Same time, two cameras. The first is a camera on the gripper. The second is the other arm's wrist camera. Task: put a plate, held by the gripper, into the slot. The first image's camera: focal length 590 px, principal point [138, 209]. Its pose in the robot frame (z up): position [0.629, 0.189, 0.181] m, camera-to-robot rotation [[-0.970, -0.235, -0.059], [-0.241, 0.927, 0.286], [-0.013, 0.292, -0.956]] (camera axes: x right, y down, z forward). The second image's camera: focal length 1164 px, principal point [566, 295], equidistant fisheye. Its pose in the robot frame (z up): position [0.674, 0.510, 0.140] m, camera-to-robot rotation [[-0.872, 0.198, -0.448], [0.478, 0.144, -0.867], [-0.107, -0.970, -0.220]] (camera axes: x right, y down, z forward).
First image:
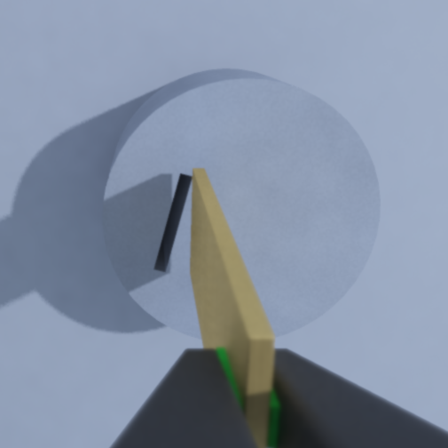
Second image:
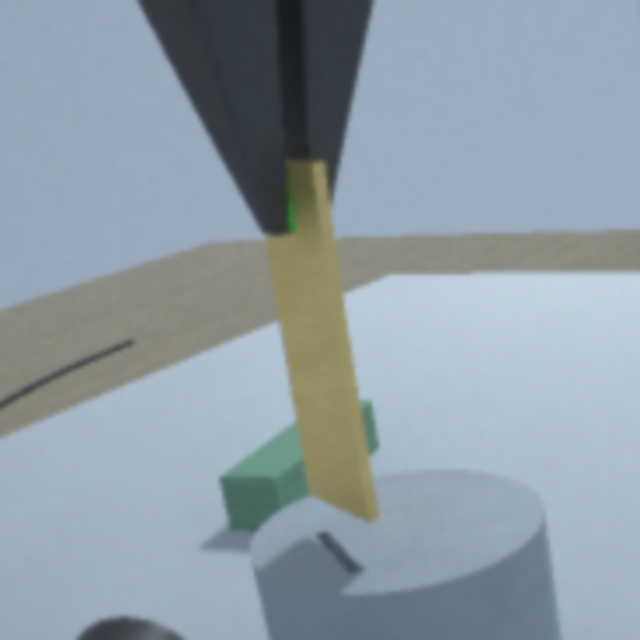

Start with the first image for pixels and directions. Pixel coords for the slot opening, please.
[172, 224]
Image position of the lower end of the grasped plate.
[196, 221]
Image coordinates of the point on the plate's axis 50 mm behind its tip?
[218, 302]
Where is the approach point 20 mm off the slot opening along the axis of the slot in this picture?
[176, 248]
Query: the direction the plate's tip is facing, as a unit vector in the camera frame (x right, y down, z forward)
[0.01, -0.29, 0.96]
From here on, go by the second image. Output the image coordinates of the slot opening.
[337, 551]
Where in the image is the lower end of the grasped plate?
[343, 507]
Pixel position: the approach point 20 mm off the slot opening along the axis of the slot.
[324, 479]
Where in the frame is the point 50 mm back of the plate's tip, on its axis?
[311, 321]
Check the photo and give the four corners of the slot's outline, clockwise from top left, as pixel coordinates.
[314, 534], [327, 530], [363, 570], [349, 574]
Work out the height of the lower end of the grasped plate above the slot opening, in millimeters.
9.3 mm
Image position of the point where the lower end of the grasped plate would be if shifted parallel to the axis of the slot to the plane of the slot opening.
[349, 539]
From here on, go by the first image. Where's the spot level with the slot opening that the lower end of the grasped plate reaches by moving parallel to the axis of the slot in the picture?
[194, 211]
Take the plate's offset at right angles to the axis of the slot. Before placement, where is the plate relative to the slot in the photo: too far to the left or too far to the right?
It's too far to the right.
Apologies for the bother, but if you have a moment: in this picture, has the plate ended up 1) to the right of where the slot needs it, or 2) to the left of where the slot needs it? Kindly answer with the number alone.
1
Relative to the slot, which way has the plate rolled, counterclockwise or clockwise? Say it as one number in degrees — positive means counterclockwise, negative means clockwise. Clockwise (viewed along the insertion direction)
+14
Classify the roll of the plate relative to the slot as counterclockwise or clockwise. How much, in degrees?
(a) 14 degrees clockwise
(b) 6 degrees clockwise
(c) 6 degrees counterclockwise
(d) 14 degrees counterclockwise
d
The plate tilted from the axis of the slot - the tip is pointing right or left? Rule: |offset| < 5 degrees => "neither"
neither
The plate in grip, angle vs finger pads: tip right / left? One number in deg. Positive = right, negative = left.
+1
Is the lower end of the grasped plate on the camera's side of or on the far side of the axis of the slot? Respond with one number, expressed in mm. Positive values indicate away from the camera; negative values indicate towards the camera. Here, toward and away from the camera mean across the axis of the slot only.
-2.6
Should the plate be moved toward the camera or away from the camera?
away from the camera
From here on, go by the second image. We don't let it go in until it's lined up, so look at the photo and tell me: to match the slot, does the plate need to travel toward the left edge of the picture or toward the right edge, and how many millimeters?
Toward the left edge, 3.6 mm
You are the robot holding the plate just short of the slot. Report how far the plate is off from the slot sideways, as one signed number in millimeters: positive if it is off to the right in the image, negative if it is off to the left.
+3.6 mm
